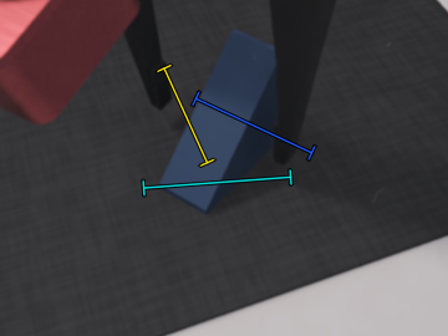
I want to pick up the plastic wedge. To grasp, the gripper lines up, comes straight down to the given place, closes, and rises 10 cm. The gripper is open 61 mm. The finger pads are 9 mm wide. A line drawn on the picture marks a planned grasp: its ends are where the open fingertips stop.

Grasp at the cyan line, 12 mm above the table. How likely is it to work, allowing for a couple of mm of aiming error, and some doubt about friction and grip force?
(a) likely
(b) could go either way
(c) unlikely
c
